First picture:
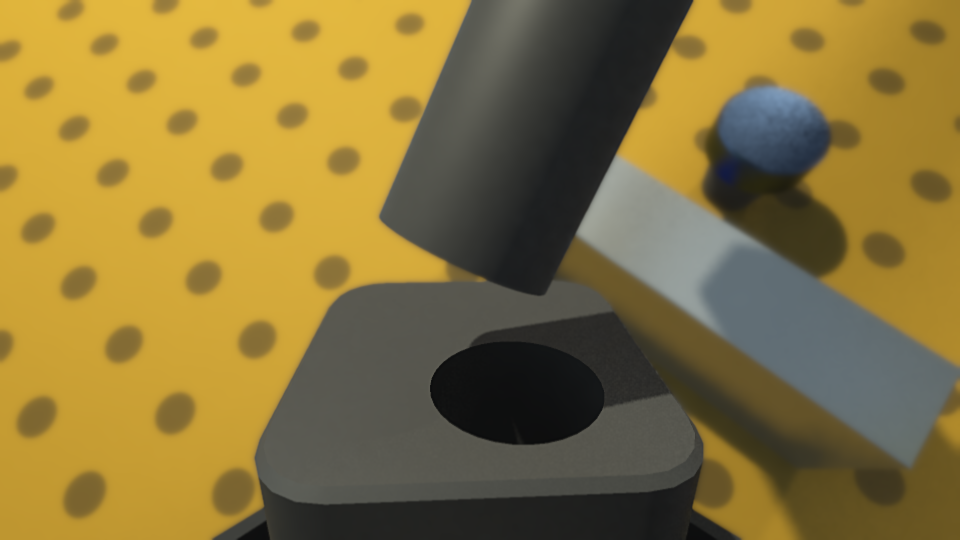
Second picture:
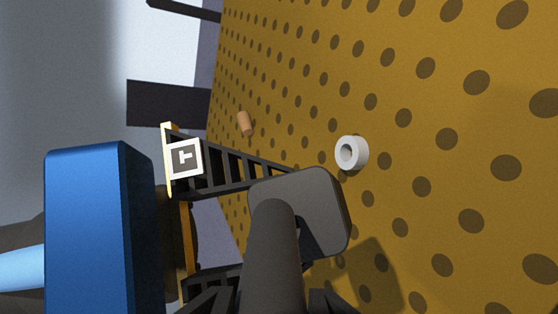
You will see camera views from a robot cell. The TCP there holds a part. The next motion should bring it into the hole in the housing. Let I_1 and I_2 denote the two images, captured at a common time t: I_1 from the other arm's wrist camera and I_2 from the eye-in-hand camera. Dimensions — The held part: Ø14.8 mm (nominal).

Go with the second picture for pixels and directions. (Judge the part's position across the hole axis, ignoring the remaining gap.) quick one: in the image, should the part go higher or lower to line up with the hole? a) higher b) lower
b
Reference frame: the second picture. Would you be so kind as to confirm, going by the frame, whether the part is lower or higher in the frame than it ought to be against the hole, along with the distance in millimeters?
Higher, 4.5 mm
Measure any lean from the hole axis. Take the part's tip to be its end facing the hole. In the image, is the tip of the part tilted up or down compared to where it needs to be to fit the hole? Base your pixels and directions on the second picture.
up
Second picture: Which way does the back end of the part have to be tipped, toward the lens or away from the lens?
Away from the lens
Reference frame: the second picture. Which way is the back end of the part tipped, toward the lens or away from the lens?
Toward the lens
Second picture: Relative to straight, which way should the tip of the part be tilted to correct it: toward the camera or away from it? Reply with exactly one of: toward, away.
toward
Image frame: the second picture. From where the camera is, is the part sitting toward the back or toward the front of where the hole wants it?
front
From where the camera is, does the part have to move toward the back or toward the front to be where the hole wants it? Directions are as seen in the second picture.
back
